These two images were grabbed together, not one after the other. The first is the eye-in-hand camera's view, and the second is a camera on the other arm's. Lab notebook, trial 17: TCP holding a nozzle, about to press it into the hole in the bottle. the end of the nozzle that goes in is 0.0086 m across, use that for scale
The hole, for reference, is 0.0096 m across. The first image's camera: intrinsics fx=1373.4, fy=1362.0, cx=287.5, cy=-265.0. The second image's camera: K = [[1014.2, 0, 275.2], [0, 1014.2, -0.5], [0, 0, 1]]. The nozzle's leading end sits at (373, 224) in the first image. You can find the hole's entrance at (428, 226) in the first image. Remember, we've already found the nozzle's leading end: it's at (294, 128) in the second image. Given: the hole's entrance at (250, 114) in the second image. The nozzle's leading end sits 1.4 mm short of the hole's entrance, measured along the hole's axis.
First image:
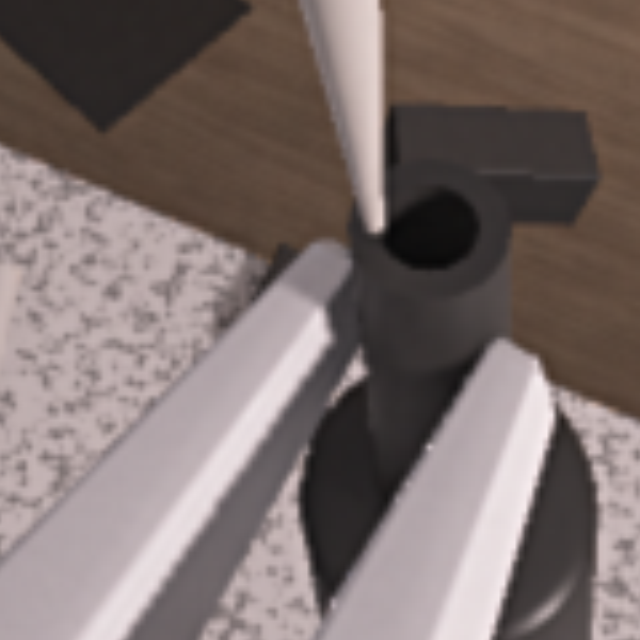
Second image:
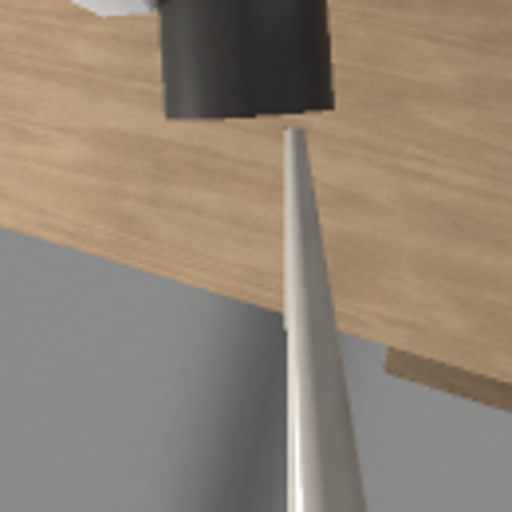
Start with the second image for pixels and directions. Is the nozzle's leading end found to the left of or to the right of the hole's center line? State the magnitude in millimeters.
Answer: right, 3.9 mm

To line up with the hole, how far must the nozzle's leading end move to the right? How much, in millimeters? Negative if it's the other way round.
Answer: -3.9

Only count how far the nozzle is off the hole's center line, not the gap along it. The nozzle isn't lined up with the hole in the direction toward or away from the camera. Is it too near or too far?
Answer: Too near

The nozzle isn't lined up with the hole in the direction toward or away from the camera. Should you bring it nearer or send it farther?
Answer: Farther

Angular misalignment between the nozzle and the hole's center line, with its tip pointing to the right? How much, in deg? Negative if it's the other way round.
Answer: -1

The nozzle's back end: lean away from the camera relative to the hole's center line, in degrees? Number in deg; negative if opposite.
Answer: -1
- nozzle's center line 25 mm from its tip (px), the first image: (347, 46)
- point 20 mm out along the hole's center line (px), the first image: (419, 87)
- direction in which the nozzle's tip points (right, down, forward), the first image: [0.13, 0.81, 0.57]
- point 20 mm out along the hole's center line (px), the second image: (264, 337)
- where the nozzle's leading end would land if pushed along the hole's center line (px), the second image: (293, 112)
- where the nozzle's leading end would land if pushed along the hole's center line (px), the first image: (374, 233)
